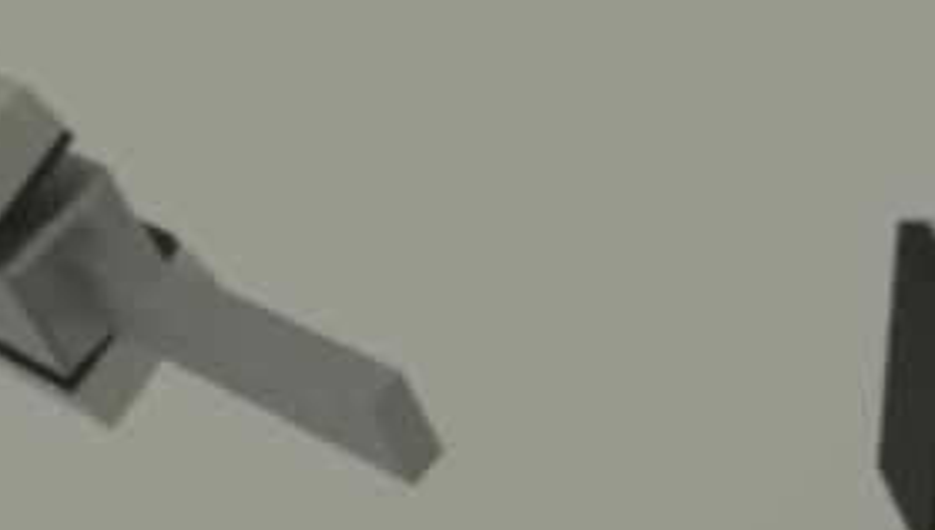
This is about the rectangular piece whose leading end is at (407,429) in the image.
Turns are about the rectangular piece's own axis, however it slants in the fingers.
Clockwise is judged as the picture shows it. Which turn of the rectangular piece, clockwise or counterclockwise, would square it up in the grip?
counterclockwise

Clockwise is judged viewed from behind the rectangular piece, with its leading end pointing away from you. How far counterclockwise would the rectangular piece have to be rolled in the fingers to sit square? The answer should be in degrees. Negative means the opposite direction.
-12

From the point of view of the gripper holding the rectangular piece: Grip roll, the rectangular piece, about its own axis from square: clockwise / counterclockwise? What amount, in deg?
12 deg counterclockwise
